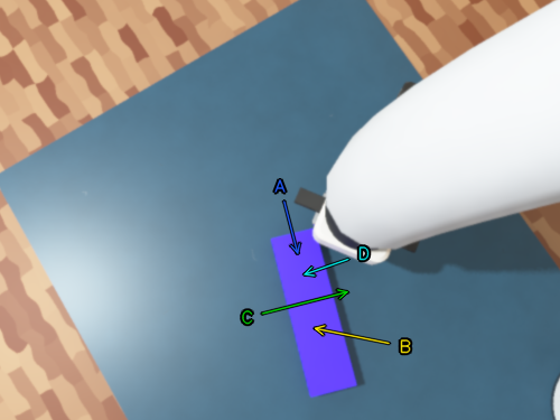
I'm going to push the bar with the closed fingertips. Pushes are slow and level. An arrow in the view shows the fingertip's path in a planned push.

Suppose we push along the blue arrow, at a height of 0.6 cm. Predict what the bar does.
It slides along with almost no turn.
